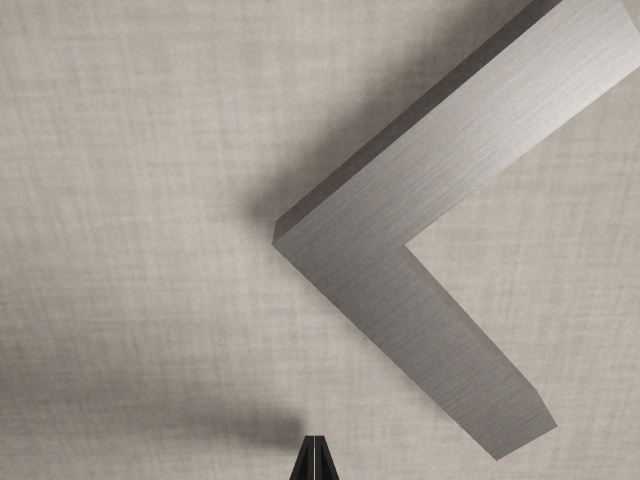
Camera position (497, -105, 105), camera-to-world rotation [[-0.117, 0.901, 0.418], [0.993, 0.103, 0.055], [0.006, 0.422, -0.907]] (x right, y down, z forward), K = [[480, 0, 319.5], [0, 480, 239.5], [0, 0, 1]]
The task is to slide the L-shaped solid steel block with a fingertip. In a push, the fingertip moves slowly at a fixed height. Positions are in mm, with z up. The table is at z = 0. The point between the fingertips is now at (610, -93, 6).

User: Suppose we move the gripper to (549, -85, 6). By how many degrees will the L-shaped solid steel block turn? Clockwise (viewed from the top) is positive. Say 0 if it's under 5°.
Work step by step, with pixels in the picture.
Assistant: The push goes from (314, 455) to (377, 271).
In the picture, it goes mostly up.
The center of mass is at (441, 253).
The push's line passes left of the center of mass.
Pushing up, left of the center of mass, turns it clockwise.
Answer: 12

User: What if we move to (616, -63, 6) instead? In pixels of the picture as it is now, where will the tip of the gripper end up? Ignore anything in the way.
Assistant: (412, 477)
